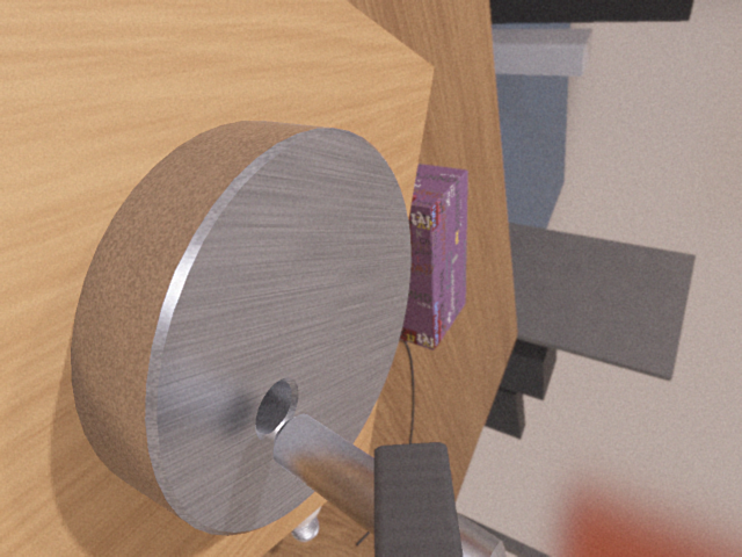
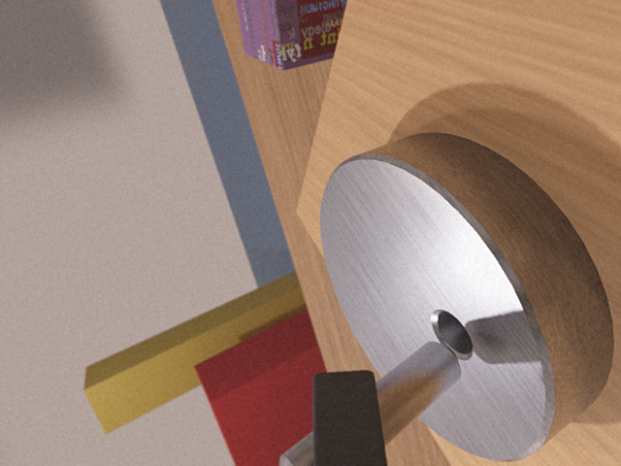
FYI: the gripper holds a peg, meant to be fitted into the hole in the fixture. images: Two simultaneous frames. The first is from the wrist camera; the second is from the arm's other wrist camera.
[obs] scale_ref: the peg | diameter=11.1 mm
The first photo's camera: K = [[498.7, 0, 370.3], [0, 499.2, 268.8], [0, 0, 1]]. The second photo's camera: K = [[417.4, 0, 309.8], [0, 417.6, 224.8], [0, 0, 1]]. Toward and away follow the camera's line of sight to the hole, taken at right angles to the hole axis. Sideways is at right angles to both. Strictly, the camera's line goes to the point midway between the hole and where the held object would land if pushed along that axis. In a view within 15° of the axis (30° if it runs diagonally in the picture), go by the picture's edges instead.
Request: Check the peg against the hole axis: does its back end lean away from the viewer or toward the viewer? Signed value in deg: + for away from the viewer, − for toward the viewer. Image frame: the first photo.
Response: -1.2
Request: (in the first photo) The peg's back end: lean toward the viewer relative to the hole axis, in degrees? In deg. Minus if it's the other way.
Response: 1.2
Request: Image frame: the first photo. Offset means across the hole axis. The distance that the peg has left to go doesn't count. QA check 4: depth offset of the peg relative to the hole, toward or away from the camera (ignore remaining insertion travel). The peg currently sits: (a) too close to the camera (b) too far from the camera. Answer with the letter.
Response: a
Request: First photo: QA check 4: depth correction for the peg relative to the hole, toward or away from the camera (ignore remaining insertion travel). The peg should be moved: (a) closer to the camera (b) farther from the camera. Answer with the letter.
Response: b
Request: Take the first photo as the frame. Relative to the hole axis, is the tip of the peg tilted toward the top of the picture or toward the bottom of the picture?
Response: up
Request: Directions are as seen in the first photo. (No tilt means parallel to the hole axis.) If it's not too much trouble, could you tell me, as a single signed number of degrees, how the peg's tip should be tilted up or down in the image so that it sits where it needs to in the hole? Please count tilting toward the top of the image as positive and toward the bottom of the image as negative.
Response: -7.6°
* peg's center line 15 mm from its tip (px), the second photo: (405, 391)
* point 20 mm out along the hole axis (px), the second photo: (390, 372)
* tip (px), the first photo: (286, 434)
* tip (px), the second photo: (446, 357)
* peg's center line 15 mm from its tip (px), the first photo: (341, 472)
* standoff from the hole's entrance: 6 mm
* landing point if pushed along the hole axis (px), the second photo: (464, 346)
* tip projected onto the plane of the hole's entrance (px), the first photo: (265, 423)
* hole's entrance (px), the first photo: (278, 409)
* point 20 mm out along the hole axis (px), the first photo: (354, 443)
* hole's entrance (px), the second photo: (451, 334)
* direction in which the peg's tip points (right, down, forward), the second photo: [0.79, -0.37, 0.48]
